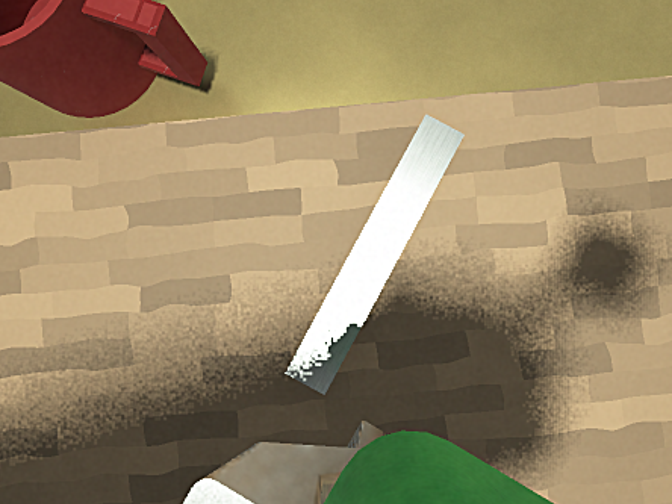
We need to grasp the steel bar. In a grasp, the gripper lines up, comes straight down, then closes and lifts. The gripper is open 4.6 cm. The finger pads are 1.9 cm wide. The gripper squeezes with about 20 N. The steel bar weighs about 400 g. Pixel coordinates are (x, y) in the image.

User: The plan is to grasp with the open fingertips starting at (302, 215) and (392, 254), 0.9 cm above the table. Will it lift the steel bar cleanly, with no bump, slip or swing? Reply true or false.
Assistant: false
